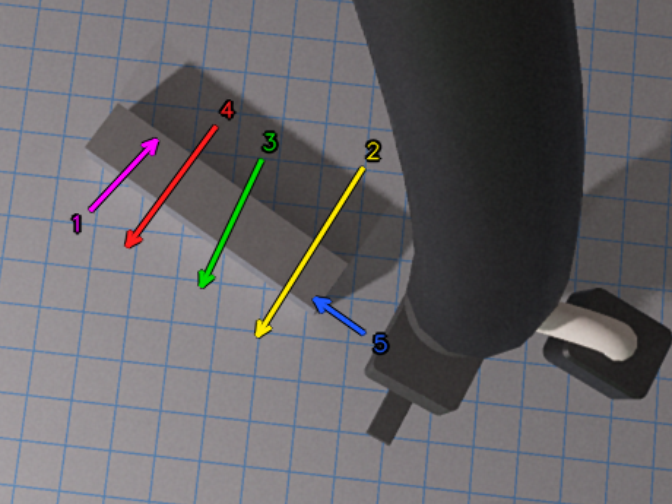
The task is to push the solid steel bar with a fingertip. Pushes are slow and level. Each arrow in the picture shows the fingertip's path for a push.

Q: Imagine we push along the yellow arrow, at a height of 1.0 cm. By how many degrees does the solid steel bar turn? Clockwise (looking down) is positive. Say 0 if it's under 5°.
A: 40
